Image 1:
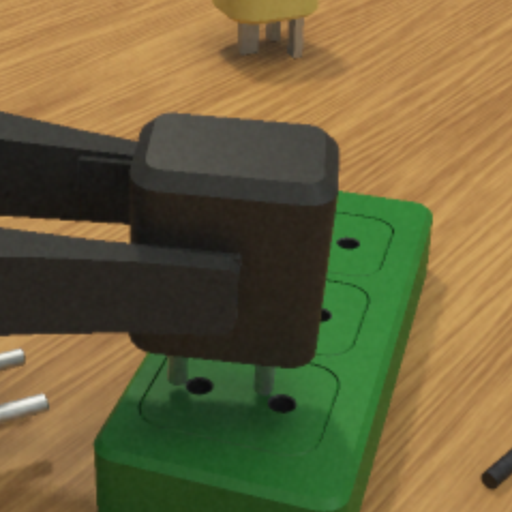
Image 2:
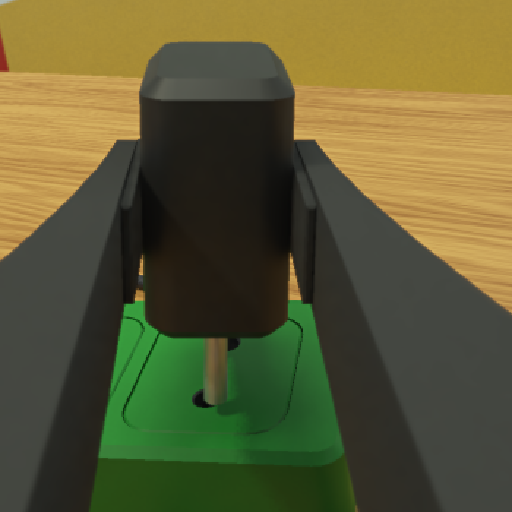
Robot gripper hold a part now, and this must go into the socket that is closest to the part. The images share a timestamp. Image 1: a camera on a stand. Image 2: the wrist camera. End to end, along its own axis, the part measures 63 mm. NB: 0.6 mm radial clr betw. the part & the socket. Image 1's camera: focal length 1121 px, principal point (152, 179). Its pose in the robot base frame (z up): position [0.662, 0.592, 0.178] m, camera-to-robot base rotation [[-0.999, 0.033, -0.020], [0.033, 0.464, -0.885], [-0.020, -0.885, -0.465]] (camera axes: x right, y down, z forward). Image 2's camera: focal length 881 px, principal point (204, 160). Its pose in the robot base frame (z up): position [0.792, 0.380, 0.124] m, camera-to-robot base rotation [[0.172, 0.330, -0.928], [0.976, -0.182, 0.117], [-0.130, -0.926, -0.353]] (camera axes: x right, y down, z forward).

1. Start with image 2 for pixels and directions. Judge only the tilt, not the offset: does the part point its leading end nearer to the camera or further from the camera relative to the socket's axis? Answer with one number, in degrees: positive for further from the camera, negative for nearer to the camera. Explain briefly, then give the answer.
If it were straight, the part would be seen about 56° from end-on
It's seen about 59° from end-on
Its top leans 59 - 56 = 3° further from the camera, so its leading end points nearer to the camera
Answer: -3

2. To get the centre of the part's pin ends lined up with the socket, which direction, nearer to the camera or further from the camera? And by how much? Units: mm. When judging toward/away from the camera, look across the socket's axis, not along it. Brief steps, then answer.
Image 2: leading end at (214, 373), socket at (217, 369)
Image 1: leading end at (219, 384), socket at (240, 394)
Let g be the gap along the axis, d the offset away from image 2's camera, and s the offset to the right in image 2
s ≈ -0.6 mm
In image 2 it looks -0.8 mm out along the axis: 0.83 g + 0.56 d = -0.8
In image 1 it looks -4.5 mm across the axis (right is positive): 1.0 d + 0.01 s = -4.5
Solving: g = 2.1 mm, d = -4.5 mm
Answer: Further, 4.5 mm

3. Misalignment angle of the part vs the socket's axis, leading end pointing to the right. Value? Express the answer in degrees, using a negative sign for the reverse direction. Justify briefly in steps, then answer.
Leading end at (214, 373)
50 mm back along its center line: (215, 131)
If it were straight, that would be at (179, 138)
The difference has a component of 37.1 px to the right
At about 5.56 px/mm, that's 37.1 / 5.56 = 6.7 mm
Its top leans asin(6.7 / 50) = 8° that way, so its leading end points to the left
Answer: -8

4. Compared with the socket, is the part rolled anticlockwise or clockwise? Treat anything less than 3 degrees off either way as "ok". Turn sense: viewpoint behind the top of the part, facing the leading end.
Anticlockwise

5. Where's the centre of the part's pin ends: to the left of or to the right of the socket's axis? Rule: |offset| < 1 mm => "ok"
ok

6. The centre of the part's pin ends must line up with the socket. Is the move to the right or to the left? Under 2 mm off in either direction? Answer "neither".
neither

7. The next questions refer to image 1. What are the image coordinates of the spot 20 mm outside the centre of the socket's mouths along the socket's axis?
(241, 319)

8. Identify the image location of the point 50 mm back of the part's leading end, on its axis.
(233, 203)

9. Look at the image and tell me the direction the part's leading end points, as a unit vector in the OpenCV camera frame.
[-0.02, 0.81, 0.58]

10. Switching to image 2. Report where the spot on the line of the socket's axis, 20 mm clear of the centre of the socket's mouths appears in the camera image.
(204, 283)

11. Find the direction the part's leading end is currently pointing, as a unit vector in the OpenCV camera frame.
[0.00, 0.95, 0.30]

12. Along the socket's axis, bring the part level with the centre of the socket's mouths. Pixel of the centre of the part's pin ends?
(216, 382)

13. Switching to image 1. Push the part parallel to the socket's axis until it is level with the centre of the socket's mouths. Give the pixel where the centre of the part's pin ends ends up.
(219, 392)

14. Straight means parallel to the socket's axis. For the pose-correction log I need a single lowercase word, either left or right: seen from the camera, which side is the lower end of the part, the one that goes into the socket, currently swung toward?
left

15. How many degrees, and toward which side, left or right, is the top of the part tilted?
3 degrees, right
